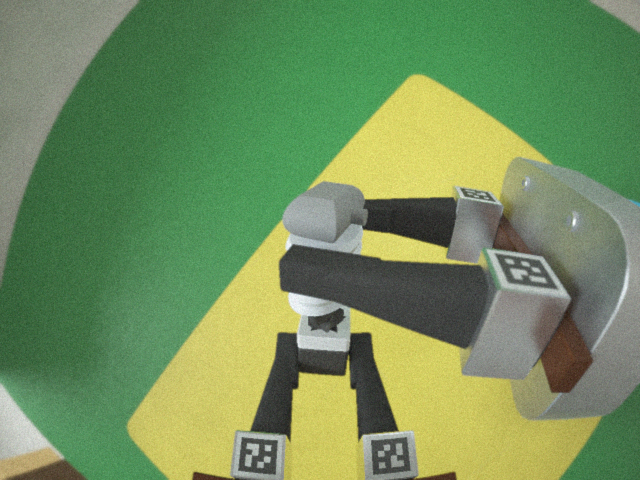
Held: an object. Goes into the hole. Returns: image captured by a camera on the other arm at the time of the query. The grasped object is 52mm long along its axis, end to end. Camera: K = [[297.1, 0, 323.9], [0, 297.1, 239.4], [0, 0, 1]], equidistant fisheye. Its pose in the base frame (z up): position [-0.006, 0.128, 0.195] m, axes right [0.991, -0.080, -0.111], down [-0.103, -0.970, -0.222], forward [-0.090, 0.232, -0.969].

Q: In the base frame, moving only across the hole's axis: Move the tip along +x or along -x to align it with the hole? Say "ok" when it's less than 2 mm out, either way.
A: ok

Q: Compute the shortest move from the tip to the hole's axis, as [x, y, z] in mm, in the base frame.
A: [0.3, 3.0, -3.7]

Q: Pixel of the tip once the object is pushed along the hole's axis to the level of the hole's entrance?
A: [324, 327]

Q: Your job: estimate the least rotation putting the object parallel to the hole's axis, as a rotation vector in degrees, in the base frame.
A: [0, 0, 0]

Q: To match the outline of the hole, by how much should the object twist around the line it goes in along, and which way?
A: Anticlockwise, 18.2°.

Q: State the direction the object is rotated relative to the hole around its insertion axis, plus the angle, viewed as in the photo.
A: clockwise, 18.2°

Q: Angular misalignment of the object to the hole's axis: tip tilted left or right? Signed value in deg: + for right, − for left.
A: 0.0

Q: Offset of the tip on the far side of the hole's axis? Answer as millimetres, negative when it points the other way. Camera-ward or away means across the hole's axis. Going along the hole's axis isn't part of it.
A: -5

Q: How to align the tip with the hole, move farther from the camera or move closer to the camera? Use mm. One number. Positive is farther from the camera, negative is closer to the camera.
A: 5

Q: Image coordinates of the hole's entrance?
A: [325, 319]

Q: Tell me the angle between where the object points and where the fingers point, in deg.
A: 90.5°

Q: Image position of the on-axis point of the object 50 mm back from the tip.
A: [327, 195]

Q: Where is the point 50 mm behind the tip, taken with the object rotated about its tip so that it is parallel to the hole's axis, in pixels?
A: [327, 195]

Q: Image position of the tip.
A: [324, 325]

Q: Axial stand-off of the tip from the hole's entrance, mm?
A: 1 mm
